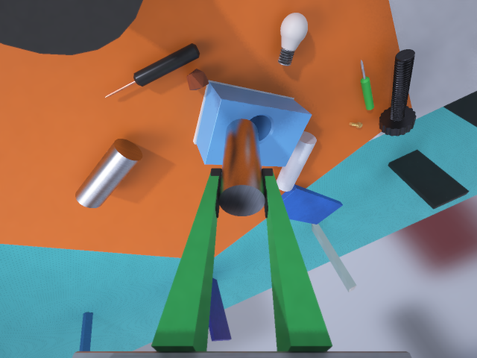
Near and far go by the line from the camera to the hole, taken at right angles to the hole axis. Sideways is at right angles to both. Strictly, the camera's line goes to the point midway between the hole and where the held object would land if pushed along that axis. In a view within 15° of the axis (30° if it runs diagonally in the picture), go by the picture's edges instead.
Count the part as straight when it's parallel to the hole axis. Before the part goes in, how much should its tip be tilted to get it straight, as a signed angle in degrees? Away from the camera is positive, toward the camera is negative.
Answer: -13°
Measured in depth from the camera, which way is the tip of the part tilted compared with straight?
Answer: Away from the camera
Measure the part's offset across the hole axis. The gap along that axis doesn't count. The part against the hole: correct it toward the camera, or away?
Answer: away
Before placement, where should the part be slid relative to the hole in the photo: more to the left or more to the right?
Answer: It should be slid more to the right.
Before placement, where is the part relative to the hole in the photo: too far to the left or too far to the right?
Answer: It's too far to the left.
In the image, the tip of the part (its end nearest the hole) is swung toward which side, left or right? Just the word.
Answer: right
